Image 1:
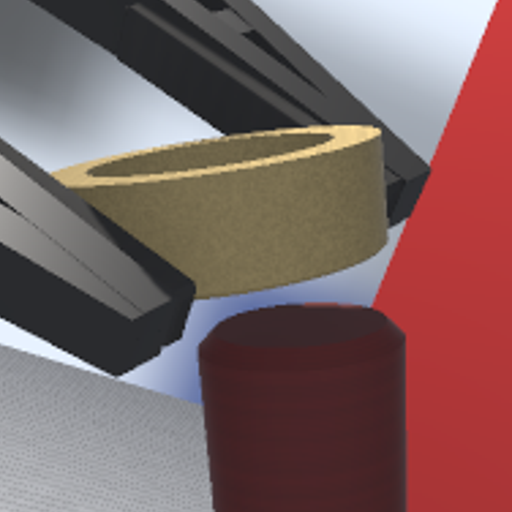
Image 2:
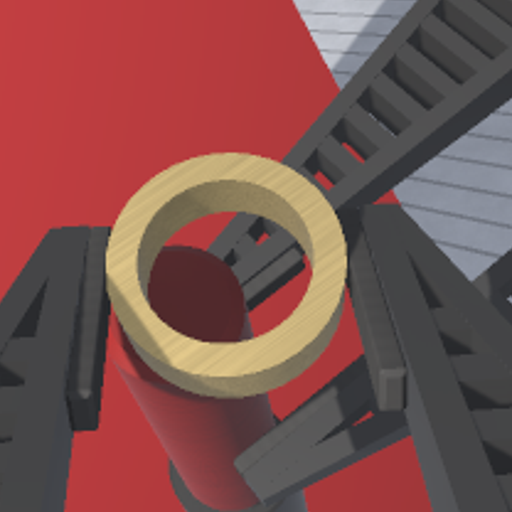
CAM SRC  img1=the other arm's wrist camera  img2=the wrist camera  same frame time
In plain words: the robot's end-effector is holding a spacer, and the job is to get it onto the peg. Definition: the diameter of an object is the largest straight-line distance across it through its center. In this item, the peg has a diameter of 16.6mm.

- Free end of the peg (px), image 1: x=299, y=323
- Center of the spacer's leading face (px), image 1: x=225, y=262
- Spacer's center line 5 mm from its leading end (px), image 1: x=214, y=188
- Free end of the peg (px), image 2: x=169, y=306
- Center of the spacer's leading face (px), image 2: x=230, y=286
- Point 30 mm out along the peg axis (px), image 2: x=111, y=164
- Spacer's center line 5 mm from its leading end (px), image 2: x=226, y=267
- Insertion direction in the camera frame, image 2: [0.14, 0.52, 0.84]
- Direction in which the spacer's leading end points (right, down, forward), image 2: [0.11, 0.48, 0.87]
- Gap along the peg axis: 6.1 mm
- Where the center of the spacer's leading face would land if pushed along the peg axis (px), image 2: x=236, y=309
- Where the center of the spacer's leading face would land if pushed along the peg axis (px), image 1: x=232, y=346
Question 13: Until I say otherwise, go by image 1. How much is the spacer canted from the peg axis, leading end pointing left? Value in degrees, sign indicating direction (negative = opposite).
-3
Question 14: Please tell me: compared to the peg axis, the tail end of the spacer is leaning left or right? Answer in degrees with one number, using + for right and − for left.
-3
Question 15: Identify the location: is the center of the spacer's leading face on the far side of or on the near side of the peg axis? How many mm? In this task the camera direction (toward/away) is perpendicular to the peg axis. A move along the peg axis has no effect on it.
Near side, 5.3 mm
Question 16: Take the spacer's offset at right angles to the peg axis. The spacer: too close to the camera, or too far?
Too close
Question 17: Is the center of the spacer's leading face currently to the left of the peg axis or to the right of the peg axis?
Left
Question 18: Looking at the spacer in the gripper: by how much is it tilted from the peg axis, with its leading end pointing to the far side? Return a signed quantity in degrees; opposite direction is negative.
0
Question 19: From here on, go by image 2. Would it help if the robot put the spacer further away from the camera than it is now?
Yes
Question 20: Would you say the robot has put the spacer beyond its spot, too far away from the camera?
No
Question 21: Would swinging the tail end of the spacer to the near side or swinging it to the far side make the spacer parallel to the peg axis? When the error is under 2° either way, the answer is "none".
Far side
